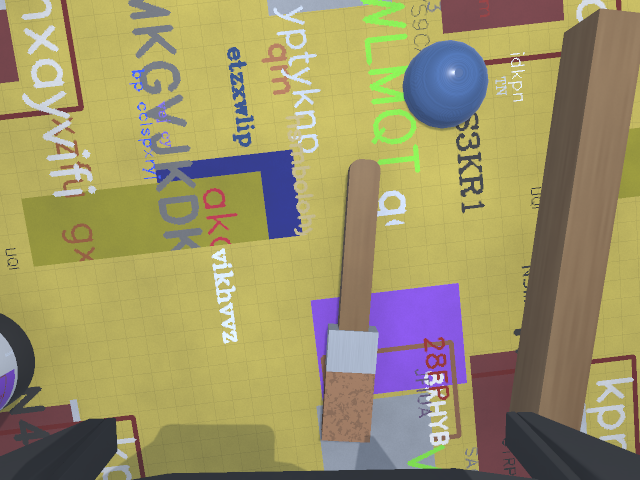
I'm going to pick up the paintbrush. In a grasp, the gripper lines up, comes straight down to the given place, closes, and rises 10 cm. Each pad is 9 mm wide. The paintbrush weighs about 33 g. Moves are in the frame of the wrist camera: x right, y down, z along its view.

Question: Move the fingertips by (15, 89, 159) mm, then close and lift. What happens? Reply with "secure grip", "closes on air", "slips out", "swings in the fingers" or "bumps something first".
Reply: closes on air

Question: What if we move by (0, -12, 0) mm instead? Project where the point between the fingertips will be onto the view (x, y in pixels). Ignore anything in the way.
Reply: (313, 380)

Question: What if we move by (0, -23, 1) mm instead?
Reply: (313, 335)

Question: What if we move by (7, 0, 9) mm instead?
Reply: (339, 415)

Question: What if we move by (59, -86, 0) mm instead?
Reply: (551, 82)
